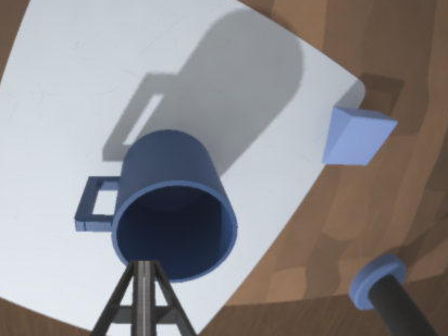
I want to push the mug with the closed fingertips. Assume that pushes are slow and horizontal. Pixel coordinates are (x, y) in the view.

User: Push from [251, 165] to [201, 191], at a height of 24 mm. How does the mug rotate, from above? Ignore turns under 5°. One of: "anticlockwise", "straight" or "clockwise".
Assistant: clockwise
